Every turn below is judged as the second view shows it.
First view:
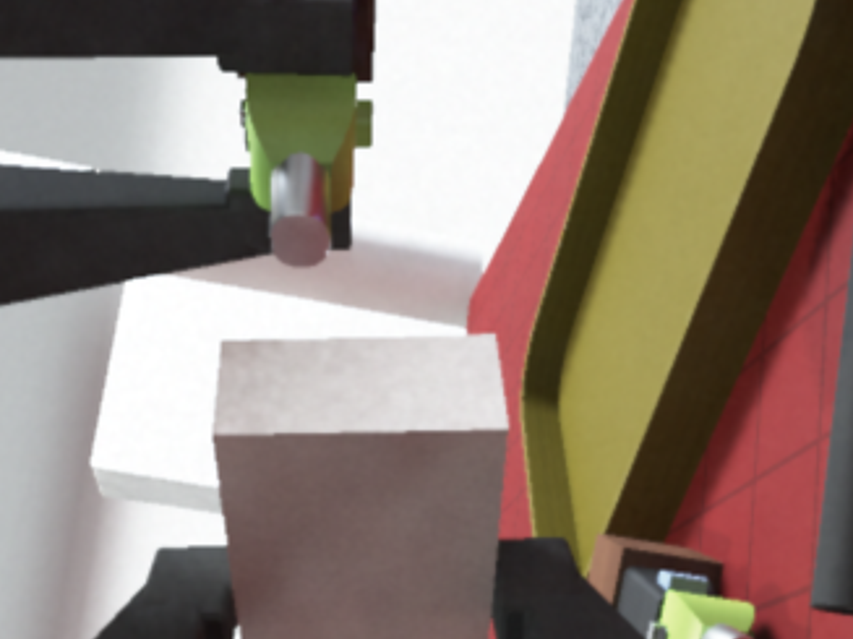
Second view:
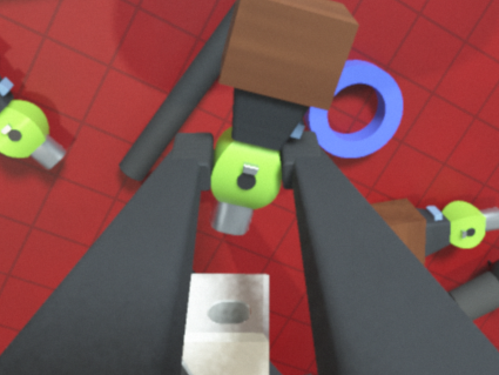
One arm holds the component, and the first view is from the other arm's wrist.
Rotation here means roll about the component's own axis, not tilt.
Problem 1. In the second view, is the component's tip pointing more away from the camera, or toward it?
away
